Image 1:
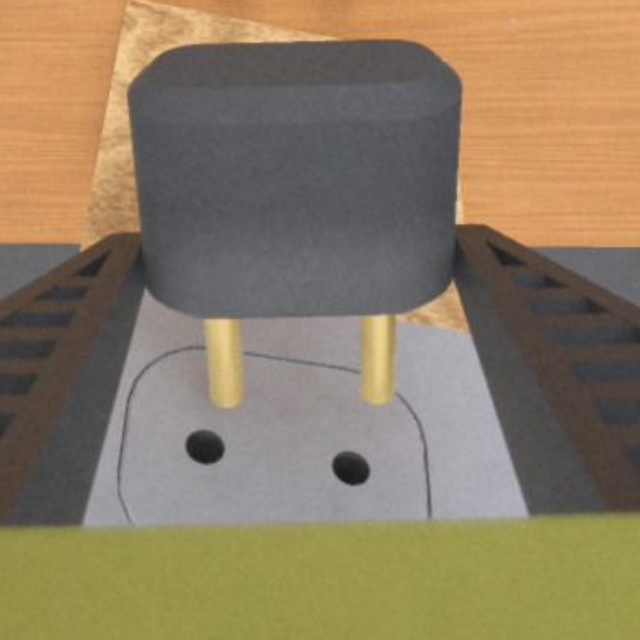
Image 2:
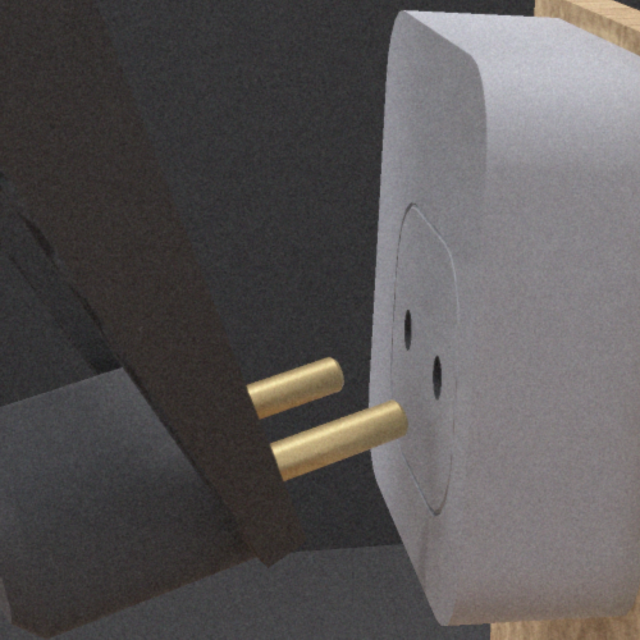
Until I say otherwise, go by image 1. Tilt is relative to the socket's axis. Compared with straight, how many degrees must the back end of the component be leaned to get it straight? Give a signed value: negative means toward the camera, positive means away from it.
-9°
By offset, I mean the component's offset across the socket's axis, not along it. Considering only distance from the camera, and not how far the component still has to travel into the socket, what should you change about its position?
Move it closer to the camera
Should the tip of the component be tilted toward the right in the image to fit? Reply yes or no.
no
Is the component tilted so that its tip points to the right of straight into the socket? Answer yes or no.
yes
